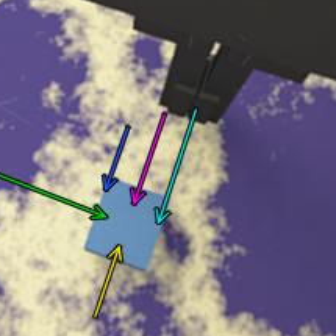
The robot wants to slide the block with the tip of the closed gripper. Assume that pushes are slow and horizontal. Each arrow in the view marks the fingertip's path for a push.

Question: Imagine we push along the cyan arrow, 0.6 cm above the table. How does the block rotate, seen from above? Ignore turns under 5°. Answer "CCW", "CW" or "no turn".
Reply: CW
